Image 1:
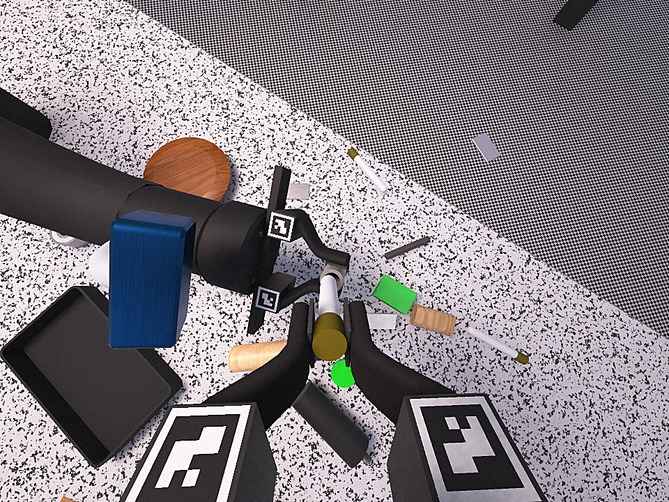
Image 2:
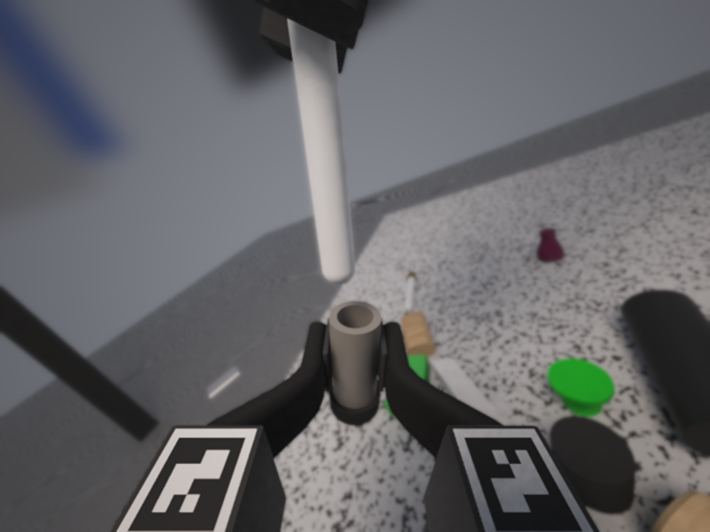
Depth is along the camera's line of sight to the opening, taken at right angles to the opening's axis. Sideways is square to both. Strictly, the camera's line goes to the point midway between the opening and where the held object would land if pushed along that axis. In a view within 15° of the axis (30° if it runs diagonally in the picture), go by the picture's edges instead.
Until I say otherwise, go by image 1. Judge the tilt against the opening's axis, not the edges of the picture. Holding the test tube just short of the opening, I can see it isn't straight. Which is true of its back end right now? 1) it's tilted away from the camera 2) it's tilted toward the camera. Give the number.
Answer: 2
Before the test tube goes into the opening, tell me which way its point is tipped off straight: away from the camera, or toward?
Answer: Away
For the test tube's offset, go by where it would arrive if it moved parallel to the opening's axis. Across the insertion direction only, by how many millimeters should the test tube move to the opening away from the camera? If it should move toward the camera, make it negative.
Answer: +3.8 mm
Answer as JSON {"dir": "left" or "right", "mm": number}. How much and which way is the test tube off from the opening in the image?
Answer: {"dir": "left", "mm": 1.8}
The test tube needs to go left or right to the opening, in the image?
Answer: Right
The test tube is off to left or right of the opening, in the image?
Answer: Left
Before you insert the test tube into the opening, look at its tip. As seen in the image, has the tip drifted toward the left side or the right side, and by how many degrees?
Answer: The left side, 7 degrees
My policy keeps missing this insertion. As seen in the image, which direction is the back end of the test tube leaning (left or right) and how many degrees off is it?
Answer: Right, 7 degrees
